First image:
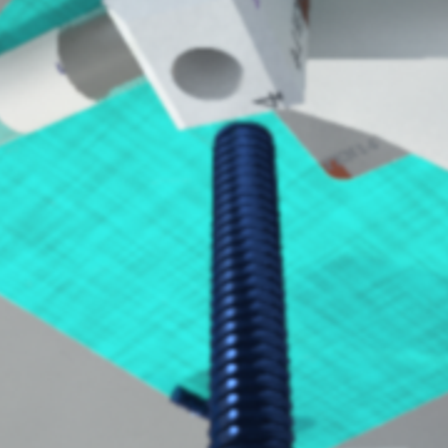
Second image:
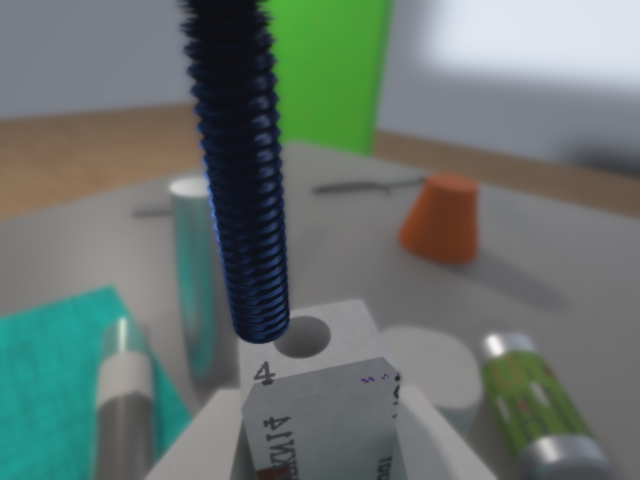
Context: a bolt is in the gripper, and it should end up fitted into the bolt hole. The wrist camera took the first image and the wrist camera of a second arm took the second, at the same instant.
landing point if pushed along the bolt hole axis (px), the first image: (248, 101)
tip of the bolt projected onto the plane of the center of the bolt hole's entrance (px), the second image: (267, 358)
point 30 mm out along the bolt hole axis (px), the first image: (175, 278)
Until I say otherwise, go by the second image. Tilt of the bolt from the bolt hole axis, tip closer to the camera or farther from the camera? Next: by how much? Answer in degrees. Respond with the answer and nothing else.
7 deg farther
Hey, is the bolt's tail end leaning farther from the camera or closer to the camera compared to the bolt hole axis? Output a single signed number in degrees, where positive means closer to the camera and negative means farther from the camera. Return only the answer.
7
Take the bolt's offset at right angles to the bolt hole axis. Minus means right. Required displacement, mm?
-6 mm
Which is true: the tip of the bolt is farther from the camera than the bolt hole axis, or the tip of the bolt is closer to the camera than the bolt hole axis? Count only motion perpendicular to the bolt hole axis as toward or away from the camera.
closer
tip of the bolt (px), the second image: (262, 322)
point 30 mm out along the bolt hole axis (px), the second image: (284, 146)
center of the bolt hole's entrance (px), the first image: (207, 74)
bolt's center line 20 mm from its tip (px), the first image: (247, 273)
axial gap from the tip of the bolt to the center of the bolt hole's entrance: 7 mm
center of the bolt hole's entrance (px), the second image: (301, 335)
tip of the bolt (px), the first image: (243, 142)
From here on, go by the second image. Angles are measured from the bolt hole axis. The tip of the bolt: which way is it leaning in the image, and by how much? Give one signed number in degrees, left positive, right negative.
2°
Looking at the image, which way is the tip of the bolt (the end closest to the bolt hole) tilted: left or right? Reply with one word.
left
